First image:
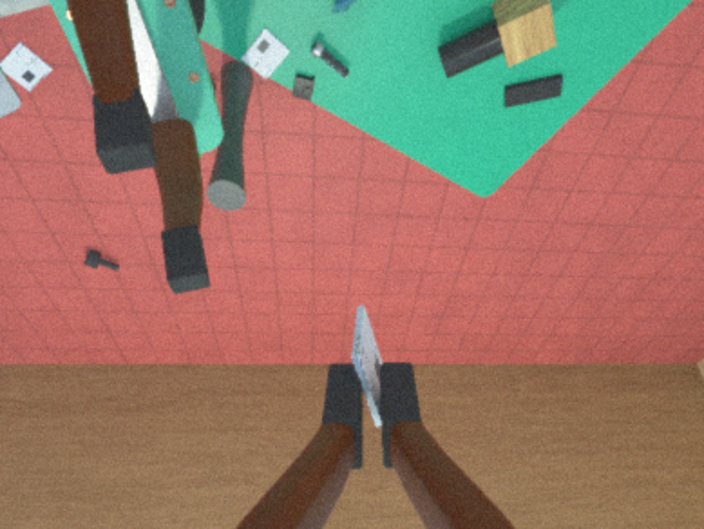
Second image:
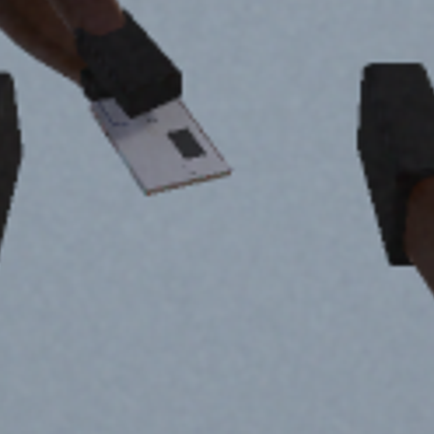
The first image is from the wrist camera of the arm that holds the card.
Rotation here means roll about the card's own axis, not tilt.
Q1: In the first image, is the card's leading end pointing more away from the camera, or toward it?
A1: away

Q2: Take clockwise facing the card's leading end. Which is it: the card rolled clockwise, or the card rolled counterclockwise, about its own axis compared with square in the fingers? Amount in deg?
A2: clockwise, 15°

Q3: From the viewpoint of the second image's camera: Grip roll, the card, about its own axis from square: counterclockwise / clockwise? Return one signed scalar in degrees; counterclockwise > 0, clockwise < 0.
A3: -15
